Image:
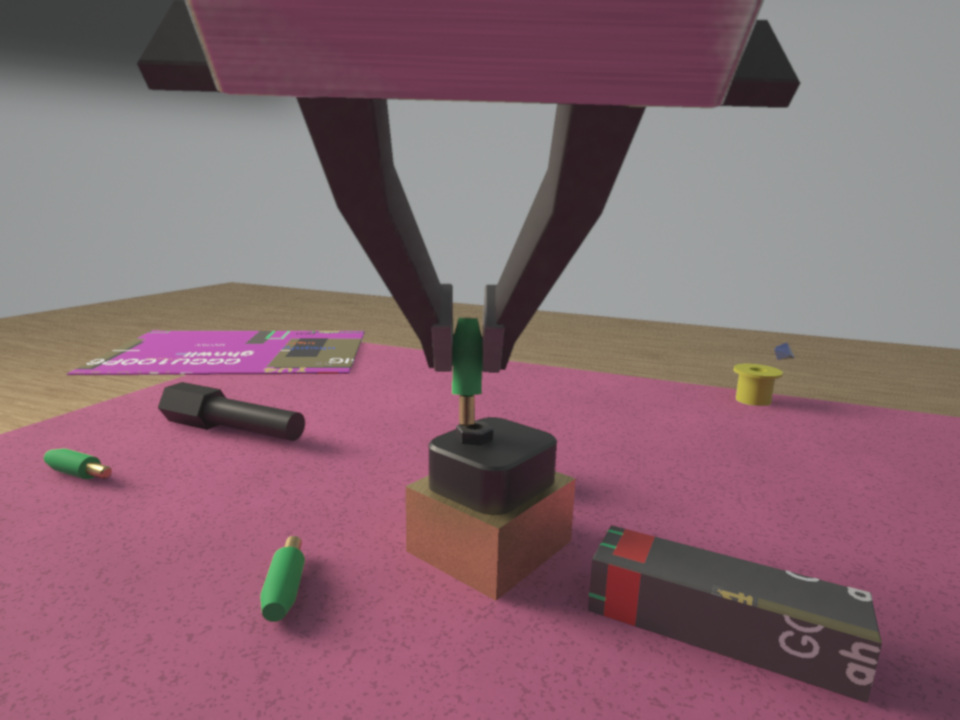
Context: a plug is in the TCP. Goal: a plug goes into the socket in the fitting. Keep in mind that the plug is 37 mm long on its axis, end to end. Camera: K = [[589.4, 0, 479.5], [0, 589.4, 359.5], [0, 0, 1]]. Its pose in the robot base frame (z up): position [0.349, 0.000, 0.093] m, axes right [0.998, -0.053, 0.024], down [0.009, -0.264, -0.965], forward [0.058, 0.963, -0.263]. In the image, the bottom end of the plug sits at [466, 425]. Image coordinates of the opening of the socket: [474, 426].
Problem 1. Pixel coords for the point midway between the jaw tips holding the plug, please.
[467, 351]
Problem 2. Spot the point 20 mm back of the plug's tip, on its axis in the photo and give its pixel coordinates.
[467, 367]
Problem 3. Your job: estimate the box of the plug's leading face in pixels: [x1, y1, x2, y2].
[461, 424, 472, 426]
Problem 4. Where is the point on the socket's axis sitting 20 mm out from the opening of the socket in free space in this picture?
[475, 371]
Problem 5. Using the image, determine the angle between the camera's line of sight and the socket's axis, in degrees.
68
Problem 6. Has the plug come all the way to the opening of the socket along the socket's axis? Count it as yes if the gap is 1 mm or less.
yes
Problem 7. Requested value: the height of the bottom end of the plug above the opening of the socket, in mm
1
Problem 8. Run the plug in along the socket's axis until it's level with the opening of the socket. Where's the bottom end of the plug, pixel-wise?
[466, 426]
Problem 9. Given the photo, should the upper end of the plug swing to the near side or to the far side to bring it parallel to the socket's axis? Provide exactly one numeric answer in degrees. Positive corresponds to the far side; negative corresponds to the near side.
-13
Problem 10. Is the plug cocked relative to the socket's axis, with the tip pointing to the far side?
no
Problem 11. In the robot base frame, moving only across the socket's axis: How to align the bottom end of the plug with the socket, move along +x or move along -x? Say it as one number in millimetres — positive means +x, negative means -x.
3
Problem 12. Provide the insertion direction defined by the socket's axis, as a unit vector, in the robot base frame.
[0.00, 0.00, -1.00]
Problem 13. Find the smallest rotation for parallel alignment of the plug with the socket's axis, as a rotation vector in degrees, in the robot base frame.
[13, 0, 0]
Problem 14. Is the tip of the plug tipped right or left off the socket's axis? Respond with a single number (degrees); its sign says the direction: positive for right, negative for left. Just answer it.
1
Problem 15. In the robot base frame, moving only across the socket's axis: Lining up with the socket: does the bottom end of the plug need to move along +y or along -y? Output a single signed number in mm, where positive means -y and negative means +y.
0
